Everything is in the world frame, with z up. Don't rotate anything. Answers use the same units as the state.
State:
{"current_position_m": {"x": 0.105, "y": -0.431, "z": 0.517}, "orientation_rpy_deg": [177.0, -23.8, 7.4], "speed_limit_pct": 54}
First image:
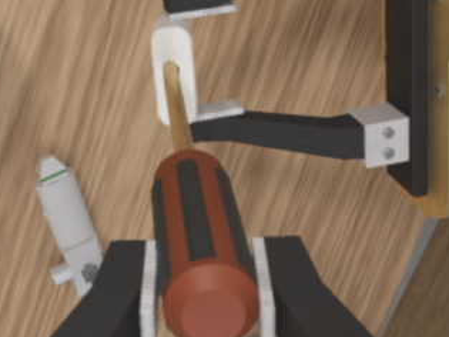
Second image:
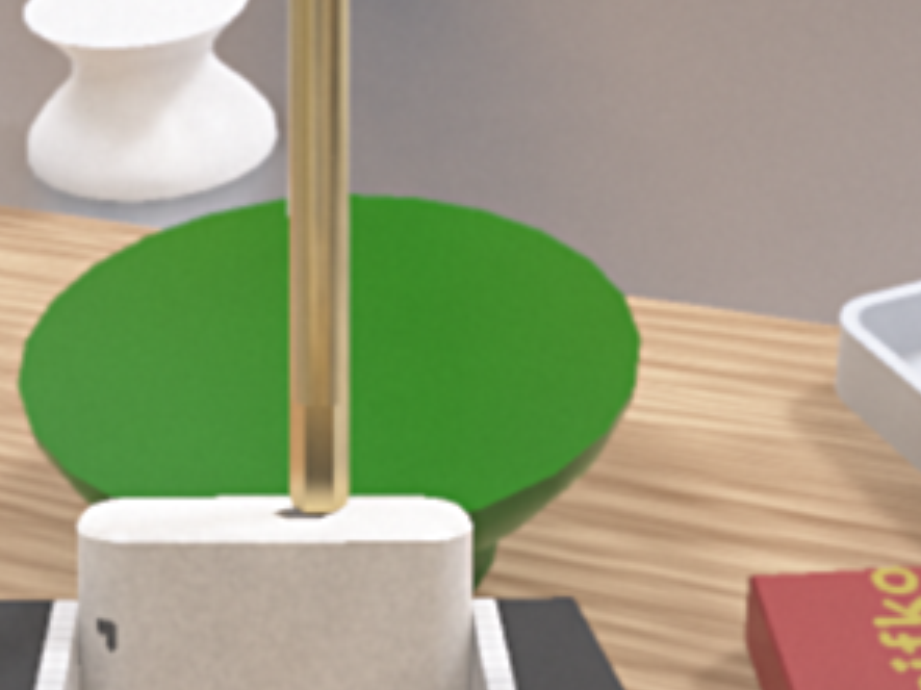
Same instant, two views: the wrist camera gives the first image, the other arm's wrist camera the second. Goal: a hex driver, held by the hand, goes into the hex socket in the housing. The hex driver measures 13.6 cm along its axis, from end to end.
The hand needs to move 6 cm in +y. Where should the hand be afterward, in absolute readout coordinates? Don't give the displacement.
{"x": 0.105, "y": -0.371, "z": 0.517}
